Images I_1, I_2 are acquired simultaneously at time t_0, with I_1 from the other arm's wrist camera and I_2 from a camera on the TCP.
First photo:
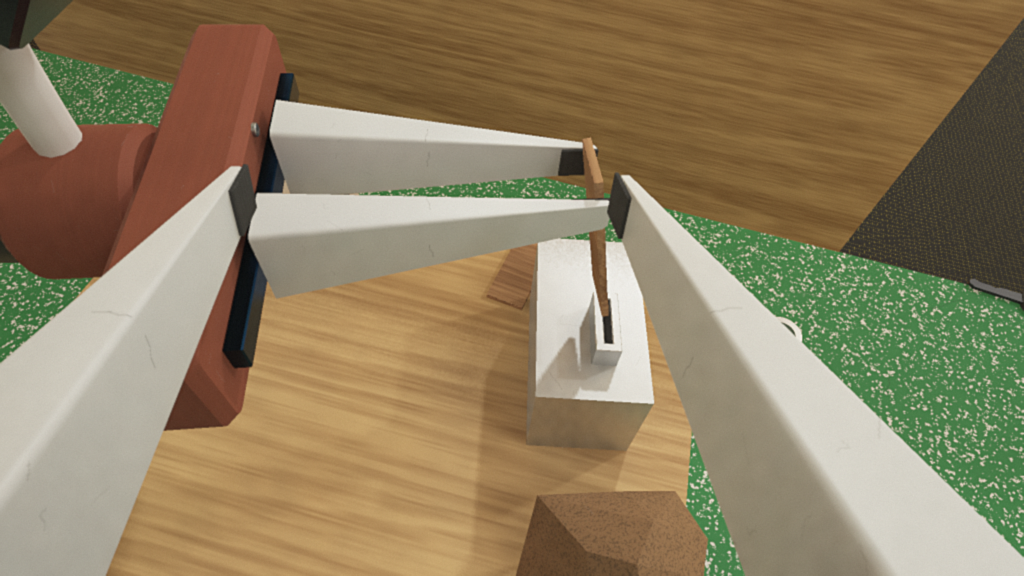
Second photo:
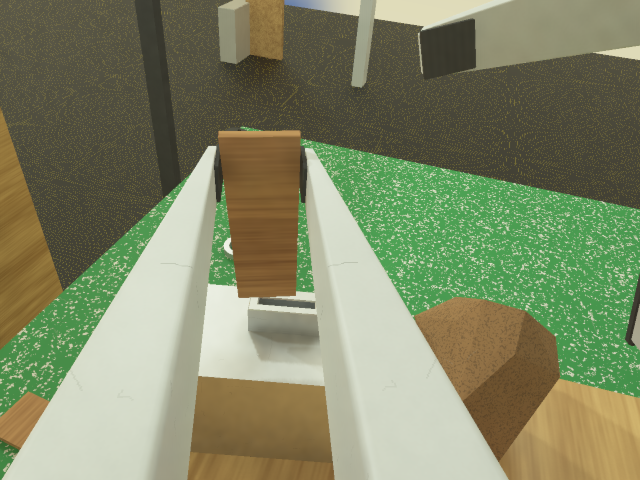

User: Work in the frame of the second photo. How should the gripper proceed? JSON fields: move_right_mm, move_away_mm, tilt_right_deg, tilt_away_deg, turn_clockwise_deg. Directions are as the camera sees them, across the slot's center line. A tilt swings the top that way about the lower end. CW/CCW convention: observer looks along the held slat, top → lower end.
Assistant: {"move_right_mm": 8.8, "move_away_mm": 3.8, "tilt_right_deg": 1, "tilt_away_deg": 12, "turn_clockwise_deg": 8}
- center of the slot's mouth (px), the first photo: (607, 320)
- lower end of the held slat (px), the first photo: (600, 295)
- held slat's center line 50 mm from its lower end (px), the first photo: (596, 225)
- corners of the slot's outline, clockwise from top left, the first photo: (601, 298), (610, 299), (613, 343), (604, 342)
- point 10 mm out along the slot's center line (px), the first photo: (611, 309)
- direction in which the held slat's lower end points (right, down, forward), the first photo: [0.15, 0.59, 0.79]
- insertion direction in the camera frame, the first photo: [-0.05, 0.58, 0.81]
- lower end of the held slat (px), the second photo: (267, 294)
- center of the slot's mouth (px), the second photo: (287, 302)
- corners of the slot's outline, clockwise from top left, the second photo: (259, 297), (315, 301), (314, 308), (258, 303)
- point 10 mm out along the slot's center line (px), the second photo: (287, 286)
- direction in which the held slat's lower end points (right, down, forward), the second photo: [-0.06, 0.64, 0.76]
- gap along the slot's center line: 9 mm
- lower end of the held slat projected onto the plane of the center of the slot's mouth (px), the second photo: (267, 308)
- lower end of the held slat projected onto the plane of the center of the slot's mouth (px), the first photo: (597, 305)
